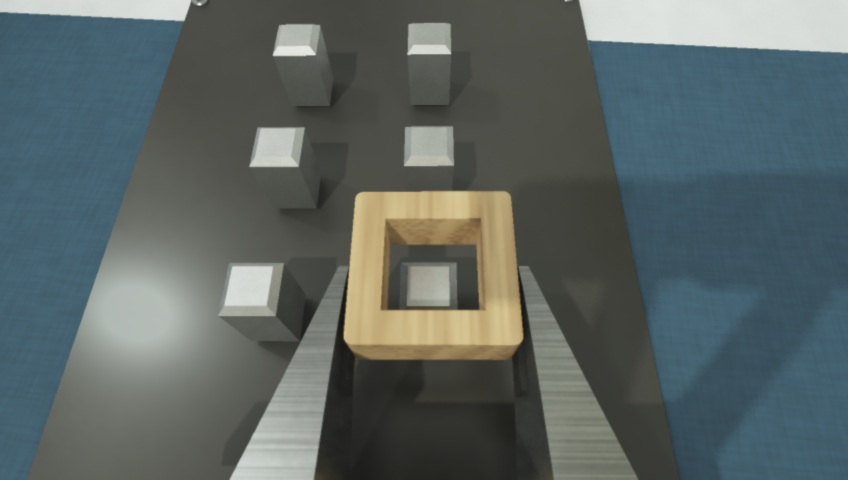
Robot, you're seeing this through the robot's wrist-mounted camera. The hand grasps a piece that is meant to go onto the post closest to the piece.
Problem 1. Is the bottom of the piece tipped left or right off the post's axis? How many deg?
0 degrees
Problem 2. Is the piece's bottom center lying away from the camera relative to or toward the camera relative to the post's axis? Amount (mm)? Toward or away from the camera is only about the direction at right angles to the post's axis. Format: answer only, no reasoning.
toward, 0.5 mm
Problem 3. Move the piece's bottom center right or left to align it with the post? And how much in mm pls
left, 1.2 mm
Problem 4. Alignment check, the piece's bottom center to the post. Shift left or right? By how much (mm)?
left, 1.2 mm
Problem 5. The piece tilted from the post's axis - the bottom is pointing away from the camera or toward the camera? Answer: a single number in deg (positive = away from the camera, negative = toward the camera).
0
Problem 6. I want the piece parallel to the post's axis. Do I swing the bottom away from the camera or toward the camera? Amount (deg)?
0 degrees
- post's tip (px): [428, 285]
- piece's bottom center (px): [433, 284]
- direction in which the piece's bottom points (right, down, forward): [0.02, 0.45, 0.89]
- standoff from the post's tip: 2.0 mm
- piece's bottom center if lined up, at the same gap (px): [428, 282]
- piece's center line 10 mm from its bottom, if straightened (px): [433, 268]
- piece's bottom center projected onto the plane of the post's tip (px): [433, 287]
